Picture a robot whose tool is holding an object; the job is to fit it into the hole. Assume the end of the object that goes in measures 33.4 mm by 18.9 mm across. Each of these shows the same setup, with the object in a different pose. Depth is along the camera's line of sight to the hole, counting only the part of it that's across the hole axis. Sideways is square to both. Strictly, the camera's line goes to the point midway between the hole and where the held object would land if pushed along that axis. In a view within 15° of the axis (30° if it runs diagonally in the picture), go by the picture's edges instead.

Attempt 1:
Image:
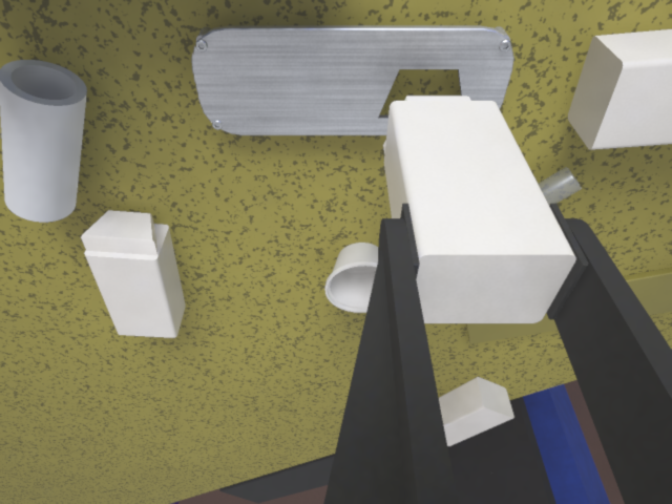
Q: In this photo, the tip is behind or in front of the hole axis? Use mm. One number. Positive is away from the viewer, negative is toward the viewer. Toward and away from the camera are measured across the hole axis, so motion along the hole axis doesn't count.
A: 0.0
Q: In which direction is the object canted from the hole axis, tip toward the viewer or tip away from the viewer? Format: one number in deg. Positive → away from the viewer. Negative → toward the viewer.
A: 0.0
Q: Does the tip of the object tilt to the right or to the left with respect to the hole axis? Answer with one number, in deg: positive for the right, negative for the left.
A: 0.0
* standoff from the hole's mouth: 18.7 mm

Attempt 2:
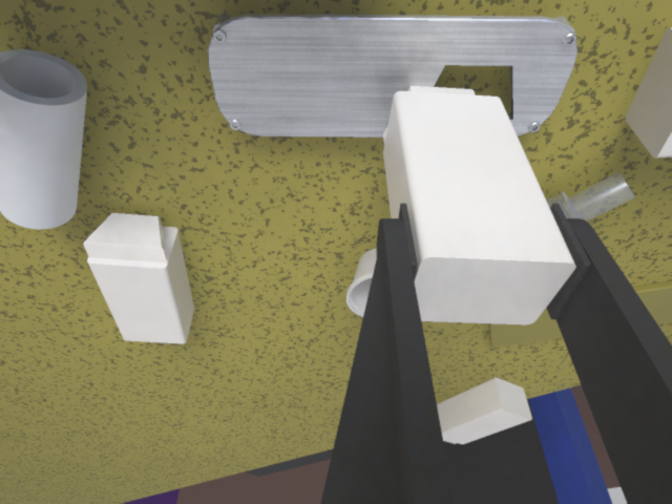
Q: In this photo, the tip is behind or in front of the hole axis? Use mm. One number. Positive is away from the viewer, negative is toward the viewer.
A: +0.9
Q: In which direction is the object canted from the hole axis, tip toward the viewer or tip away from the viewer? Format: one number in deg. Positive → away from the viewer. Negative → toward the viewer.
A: 0.0
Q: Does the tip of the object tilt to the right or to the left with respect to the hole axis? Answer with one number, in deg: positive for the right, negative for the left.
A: 0.0
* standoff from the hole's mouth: 0.1 mm

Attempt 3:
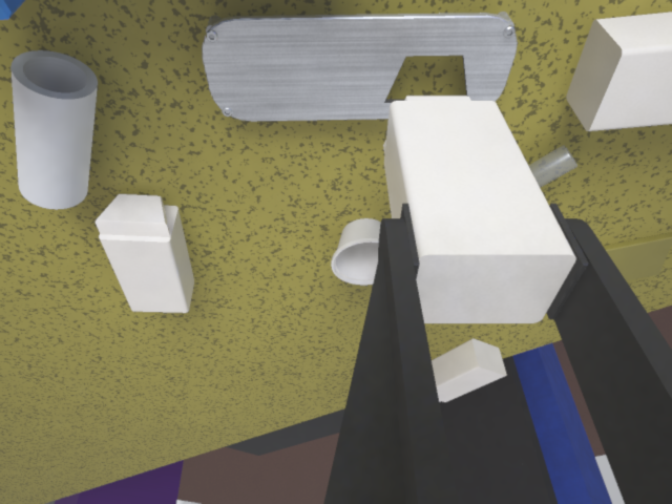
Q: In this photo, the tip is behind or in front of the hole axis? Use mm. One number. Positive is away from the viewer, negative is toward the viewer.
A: -2.1
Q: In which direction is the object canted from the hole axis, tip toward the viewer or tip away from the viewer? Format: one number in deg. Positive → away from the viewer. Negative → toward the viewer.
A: +5.4
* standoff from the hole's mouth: 27.2 mm

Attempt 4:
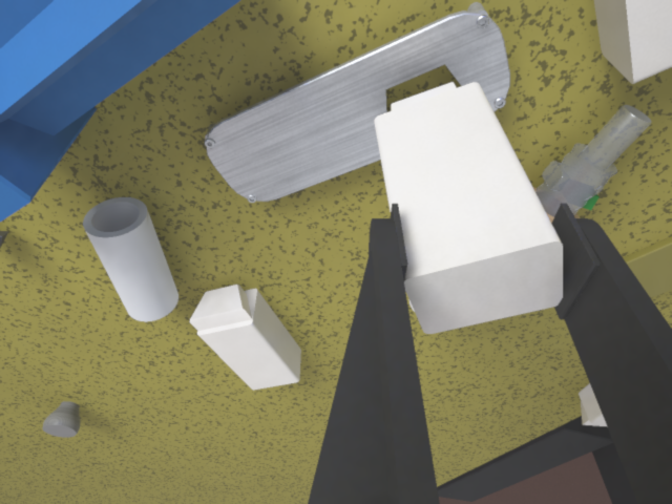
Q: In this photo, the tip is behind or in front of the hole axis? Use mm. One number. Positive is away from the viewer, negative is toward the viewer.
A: -0.4
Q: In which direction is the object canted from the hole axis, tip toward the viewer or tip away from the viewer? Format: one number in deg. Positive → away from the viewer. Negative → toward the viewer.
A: -2.4
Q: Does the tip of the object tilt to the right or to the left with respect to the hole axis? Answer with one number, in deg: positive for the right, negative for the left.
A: -1.1
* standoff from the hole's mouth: 11.0 mm

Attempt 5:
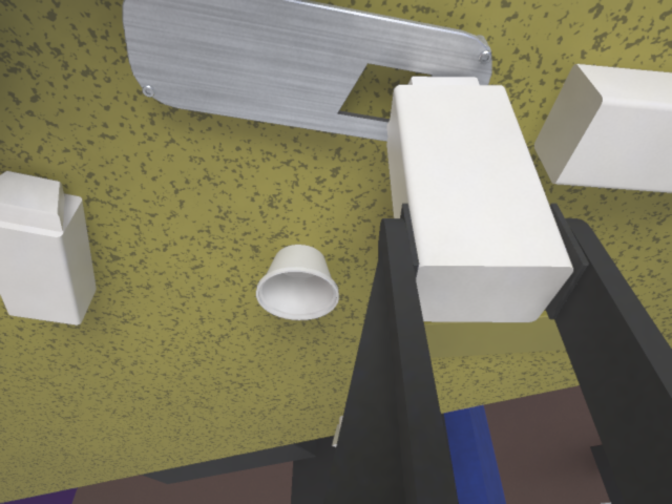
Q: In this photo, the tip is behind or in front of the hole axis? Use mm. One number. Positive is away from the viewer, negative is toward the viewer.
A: +6.2
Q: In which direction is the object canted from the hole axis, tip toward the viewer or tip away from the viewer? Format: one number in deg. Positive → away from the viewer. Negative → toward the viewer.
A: -5.0
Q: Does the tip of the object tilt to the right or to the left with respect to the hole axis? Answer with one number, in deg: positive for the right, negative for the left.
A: +2.1
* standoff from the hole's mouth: 1.1 mm

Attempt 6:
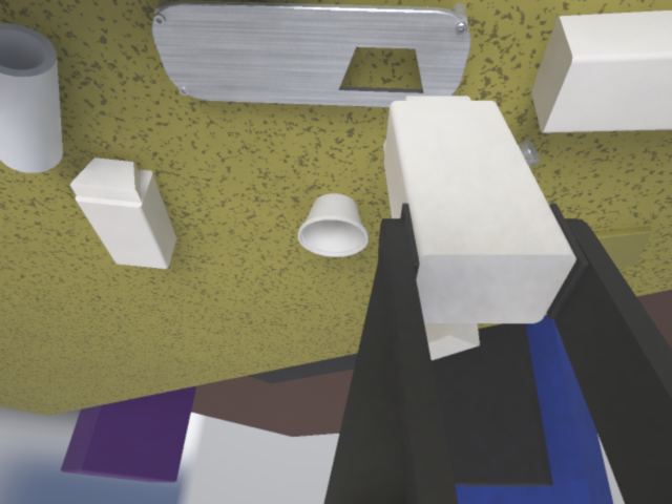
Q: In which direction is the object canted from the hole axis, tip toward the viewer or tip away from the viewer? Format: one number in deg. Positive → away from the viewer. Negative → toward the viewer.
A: +12.1
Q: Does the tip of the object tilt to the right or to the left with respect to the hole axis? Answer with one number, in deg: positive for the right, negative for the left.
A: -5.5
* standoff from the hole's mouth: 26.7 mm

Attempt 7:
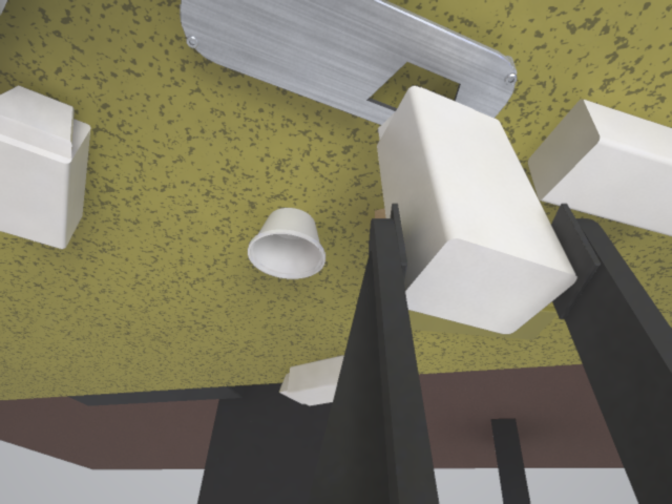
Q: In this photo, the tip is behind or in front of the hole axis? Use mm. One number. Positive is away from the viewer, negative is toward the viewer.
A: +2.2
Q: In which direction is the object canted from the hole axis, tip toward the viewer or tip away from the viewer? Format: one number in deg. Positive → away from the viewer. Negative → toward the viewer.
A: +6.0
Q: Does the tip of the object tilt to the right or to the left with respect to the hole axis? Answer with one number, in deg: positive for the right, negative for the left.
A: -5.2
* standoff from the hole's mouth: 12.6 mm
